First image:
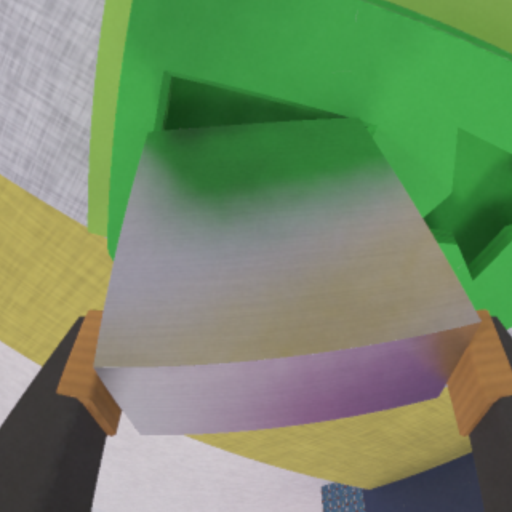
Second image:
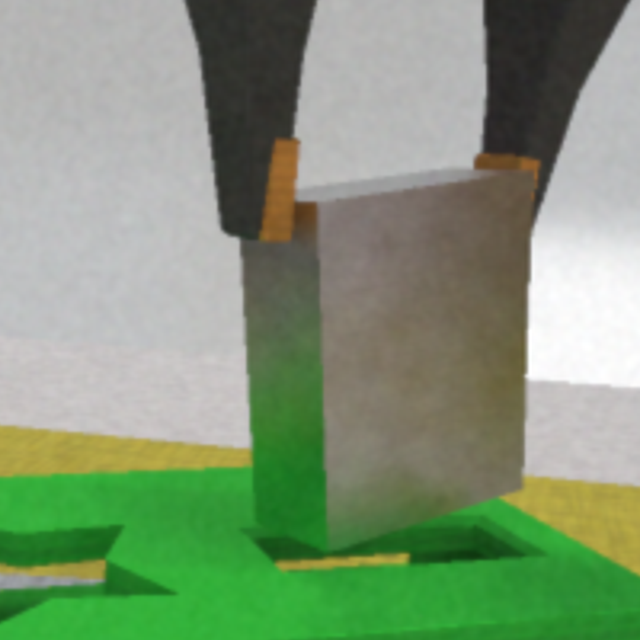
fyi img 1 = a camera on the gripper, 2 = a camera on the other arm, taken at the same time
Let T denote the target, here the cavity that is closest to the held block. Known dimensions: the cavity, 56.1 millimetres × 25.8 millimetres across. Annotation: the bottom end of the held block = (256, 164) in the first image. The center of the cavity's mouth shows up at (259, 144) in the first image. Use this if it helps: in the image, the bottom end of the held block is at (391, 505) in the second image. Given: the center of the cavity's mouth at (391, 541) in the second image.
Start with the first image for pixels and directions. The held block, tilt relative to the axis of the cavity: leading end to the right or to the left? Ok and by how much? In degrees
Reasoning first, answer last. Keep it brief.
Leading end at (256, 164)
50 mm back along its center line: (281, 315)
If it were straight, that would be at (248, 312)
The difference has a component of 32.6 px to the right
At about 5.73 px/mm, that's 32.6 / 5.73 = 5.7 mm
Its rear end leans asin(5.7 / 50) = 7° that way, so its leading end points to the left
So: left, 7°

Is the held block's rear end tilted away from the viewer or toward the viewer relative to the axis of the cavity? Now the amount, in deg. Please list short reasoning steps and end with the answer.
Leading end at (256, 164)
50 mm back along its center line: (281, 315)
If it were straight, that would be at (248, 312)
The difference has a component of 2.9 px away from the viewer
At about 3.55 px/mm, that's 2.9 / 3.55 = 0.8 mm
Its rear end leans asin(0.8 / 50) = 1° that way, so its leading end points toward the viewer
So: away, 1°

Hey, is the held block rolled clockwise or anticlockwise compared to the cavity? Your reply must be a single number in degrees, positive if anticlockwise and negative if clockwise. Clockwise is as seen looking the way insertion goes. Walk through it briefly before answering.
Across its leading end, its midline runs from (155, 172) to (355, 156)
Matched to the cavity, that would run from (155, 146) to (349, 180)
So it's rolled about 17° anticlockwise
So: 17

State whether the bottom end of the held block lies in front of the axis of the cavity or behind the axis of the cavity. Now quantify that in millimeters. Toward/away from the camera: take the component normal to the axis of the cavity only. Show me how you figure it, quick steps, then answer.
The first image: leading end at (256, 164), cavity at (259, 144)
The second image: leading end at (391, 505), cavity at (391, 541)
Let g be the gap along the axis, d the offset away from the first image's camera, and s the offset to the right in the first image
s ≈ -0.4 mm
In the first image it looks 5.3 mm out along the axis: 0.47 g + 0.88 d = 5.3
In the second image it looks 7.7 mm out along the axis: 0.95 g + 0.24 d - 0.19 s = 7.7
Solving: g = 7.5 mm, d = 2.0 mm
So: behind, 2.0 mm
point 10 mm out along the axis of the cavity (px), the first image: (258, 162)
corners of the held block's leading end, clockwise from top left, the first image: (148, 131), (359, 117), (351, 192), (163, 208)
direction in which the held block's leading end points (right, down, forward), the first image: [-0.14, -0.55, 0.82]
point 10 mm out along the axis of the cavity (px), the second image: (396, 497)
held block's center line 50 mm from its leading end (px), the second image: (388, 268)
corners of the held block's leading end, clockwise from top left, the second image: (255, 522), (443, 465), (523, 489), (328, 552)
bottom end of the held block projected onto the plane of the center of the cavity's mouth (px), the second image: (387, 538)
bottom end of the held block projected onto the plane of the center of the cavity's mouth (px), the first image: (257, 150)
